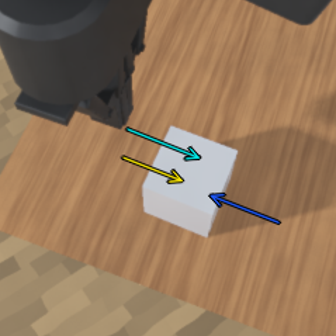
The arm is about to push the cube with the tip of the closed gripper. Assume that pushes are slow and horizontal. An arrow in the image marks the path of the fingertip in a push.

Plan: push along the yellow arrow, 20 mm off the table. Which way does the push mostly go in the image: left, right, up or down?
right

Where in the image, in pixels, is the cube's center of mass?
(189, 182)

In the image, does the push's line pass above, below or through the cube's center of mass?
Through it

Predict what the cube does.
It slides along with almost no turn.
